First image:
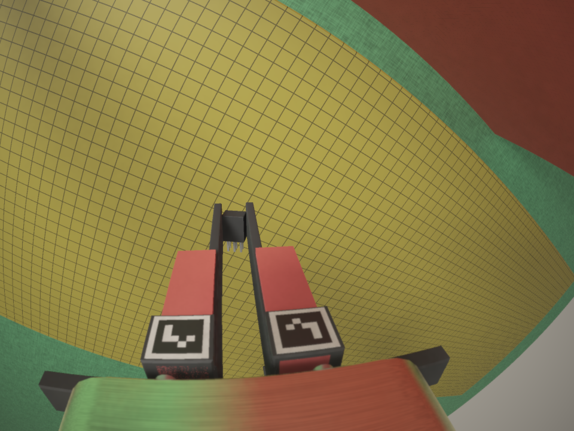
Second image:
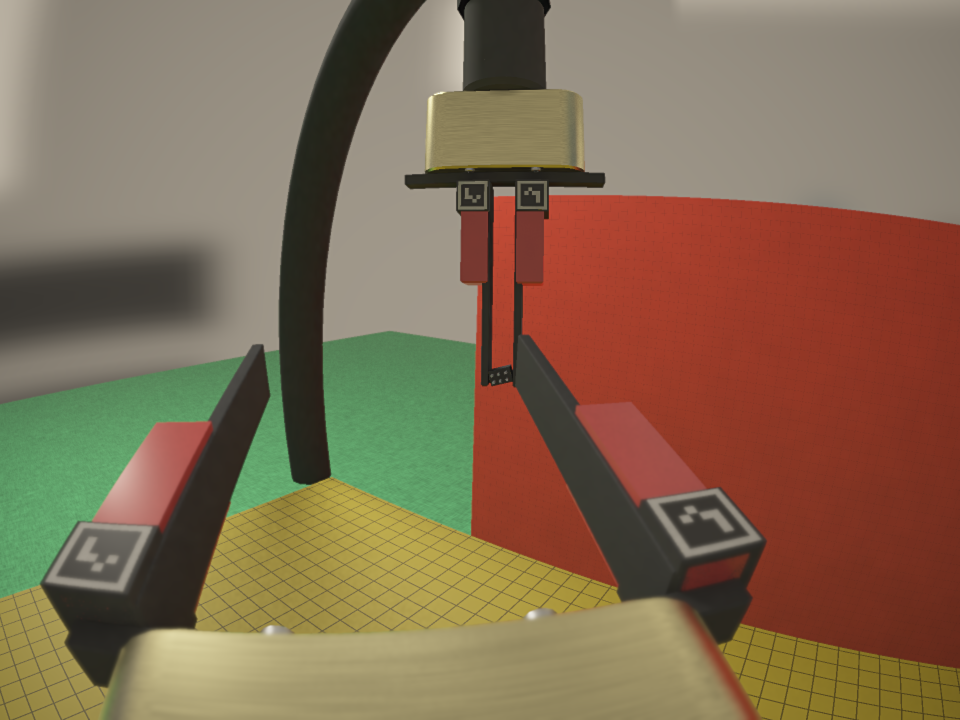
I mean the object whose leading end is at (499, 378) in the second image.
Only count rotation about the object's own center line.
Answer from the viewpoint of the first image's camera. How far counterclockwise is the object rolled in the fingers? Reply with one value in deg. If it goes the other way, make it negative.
-15
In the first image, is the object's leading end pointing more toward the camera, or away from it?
Away
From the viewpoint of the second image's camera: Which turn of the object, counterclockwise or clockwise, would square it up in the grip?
Clockwise
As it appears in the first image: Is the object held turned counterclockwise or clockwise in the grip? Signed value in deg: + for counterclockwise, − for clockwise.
-15
